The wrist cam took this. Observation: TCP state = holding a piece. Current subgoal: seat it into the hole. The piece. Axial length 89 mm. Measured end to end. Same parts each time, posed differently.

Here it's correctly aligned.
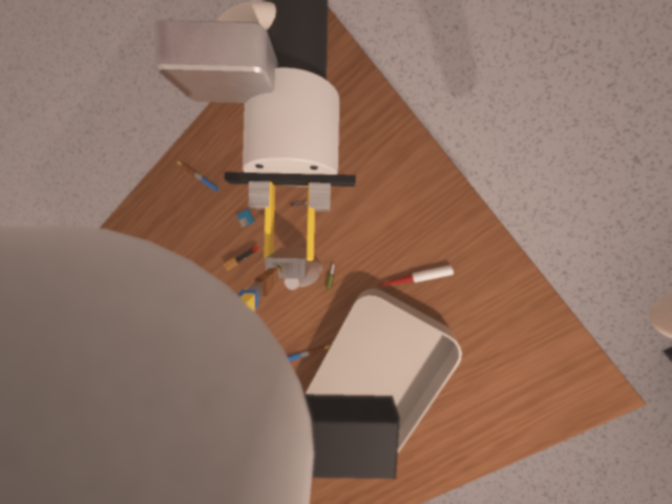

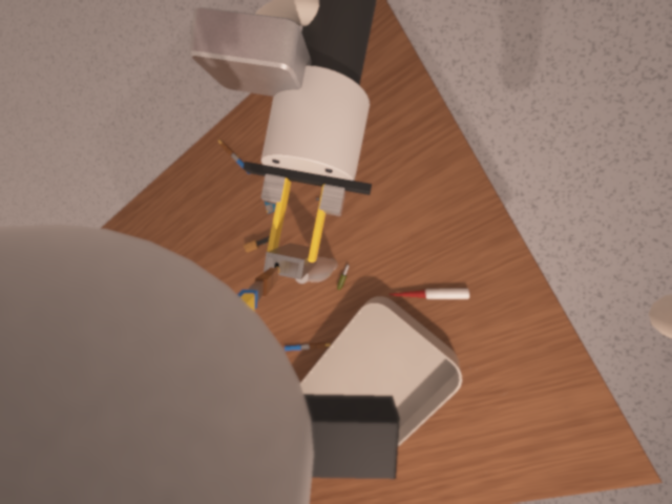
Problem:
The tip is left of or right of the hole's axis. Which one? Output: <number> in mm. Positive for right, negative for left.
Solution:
1.7
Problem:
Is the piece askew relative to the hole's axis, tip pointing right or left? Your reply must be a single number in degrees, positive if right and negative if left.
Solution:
-7
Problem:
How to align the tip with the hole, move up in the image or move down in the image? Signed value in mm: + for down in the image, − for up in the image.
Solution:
-2.0

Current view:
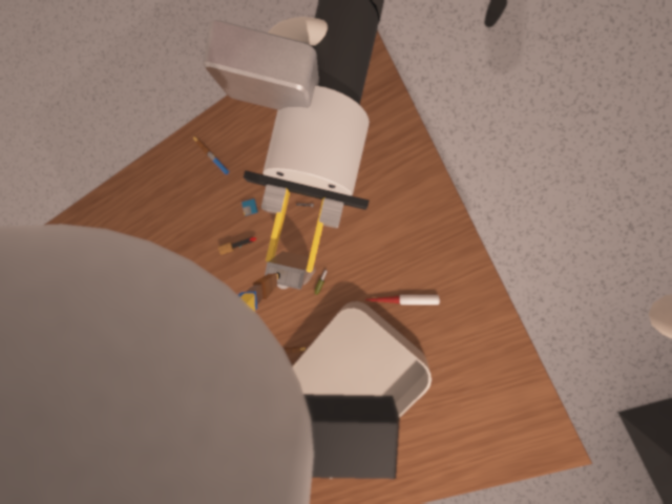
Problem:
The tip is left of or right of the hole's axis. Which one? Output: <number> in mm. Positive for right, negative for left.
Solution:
0.5
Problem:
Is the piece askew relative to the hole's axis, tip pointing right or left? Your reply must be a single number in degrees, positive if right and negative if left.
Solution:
-1
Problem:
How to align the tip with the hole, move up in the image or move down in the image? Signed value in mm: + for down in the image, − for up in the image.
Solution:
1.2

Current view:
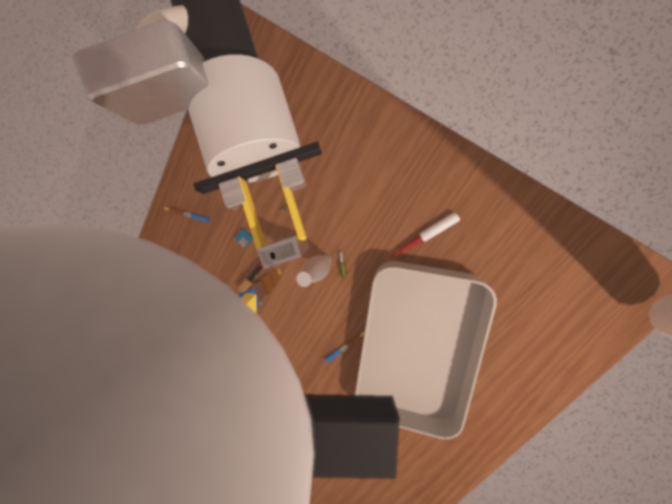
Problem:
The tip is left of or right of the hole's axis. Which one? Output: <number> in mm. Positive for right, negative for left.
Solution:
3.1
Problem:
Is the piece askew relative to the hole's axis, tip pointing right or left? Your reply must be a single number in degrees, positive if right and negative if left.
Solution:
0
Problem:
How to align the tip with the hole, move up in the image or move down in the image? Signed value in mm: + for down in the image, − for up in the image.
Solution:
-9.6

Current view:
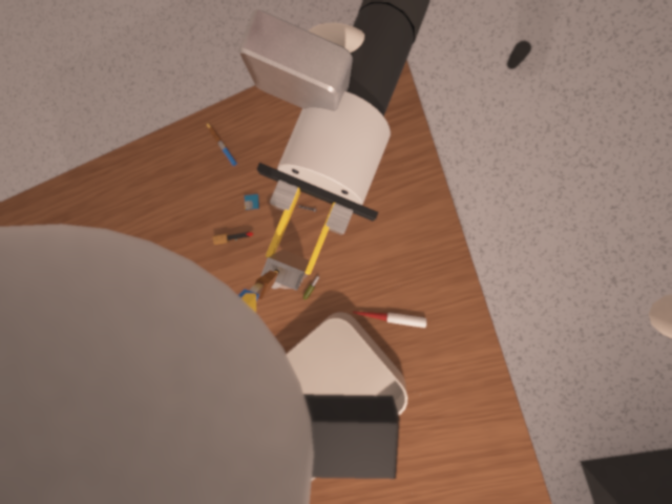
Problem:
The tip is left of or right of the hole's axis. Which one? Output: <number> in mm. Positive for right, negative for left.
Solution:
0.1
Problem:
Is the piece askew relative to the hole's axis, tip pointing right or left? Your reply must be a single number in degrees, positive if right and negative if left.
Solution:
0
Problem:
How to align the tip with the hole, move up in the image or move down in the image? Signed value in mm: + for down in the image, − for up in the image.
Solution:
-0.1

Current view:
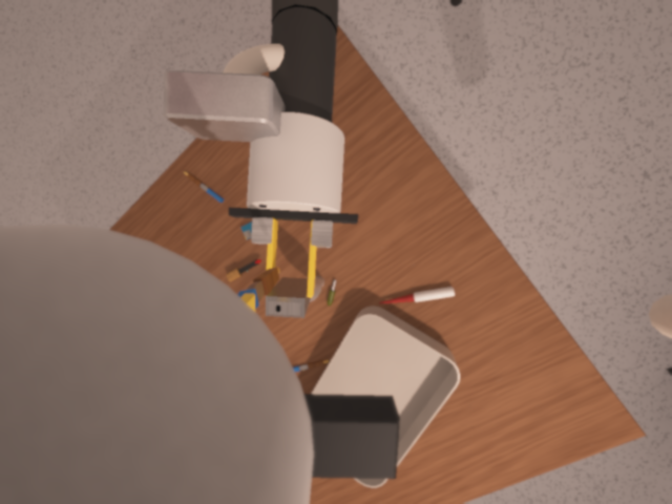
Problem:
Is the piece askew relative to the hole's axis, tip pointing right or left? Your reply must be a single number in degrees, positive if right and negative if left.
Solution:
-1
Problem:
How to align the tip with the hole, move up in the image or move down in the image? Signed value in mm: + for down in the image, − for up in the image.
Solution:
24.8

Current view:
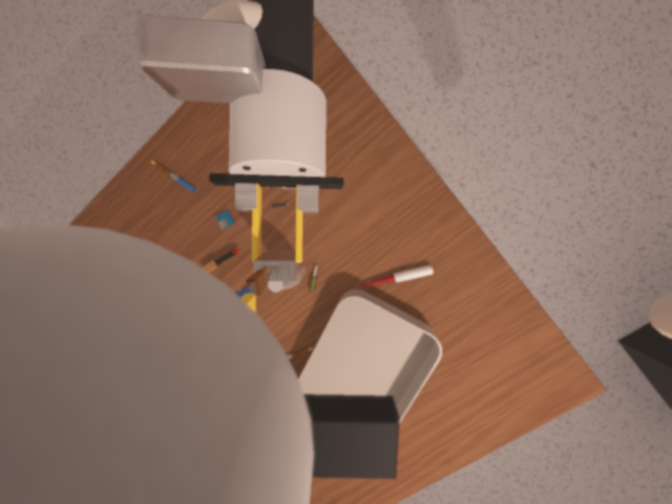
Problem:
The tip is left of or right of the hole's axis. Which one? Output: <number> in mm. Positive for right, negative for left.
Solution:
-0.2
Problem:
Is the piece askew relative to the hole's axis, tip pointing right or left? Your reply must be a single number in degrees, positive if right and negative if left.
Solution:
0
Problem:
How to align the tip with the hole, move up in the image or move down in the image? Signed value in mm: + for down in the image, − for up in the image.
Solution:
1.2

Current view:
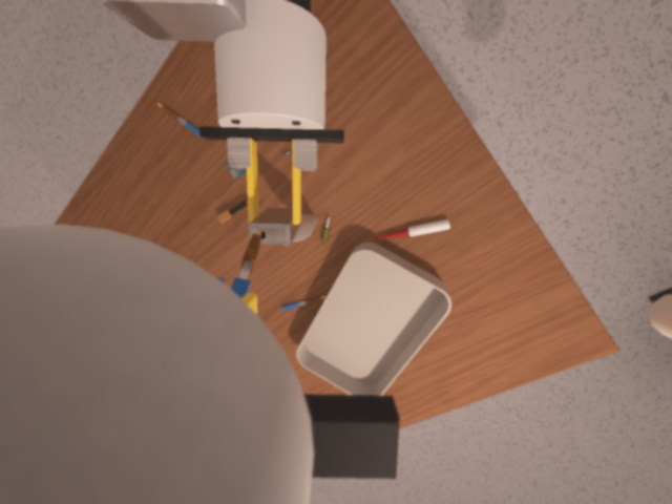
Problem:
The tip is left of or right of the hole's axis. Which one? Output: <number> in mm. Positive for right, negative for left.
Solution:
-1.3
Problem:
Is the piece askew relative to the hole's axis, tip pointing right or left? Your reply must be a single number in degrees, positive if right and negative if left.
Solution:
-7
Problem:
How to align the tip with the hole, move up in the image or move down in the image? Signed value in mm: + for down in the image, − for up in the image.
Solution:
2.3
